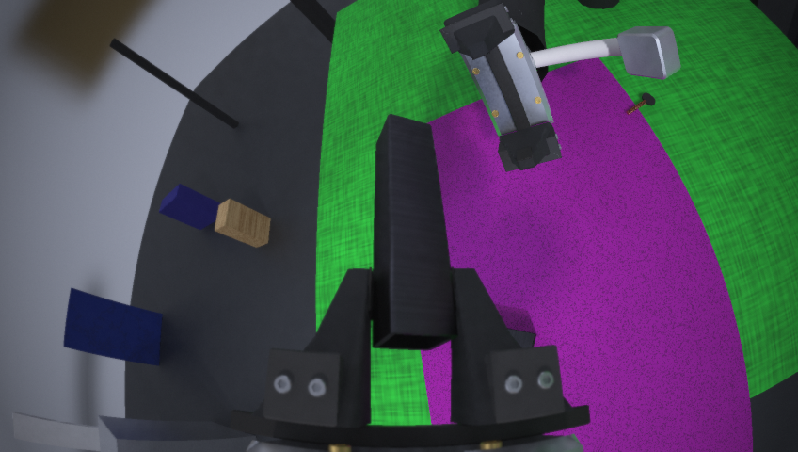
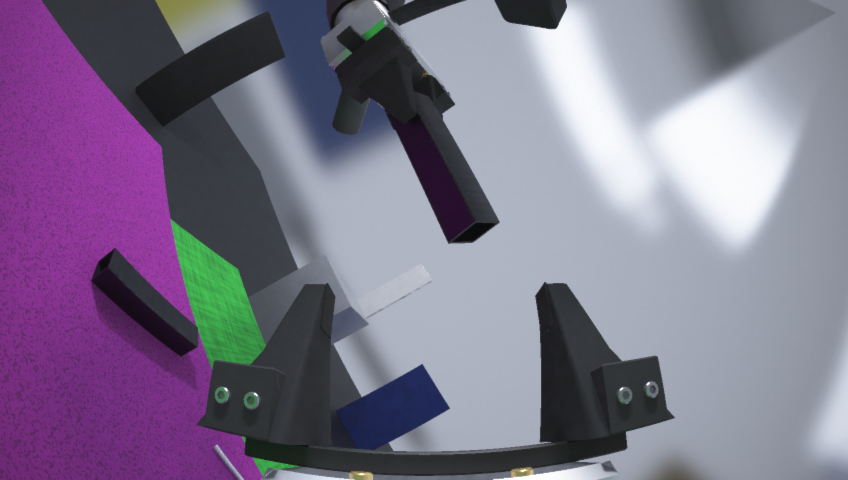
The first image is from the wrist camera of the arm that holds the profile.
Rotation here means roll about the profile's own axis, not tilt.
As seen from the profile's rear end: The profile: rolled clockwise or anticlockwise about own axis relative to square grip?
clockwise
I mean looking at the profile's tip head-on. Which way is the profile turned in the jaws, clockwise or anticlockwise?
anticlockwise
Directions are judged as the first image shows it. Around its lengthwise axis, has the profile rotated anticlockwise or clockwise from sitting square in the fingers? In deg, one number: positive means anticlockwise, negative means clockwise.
-19
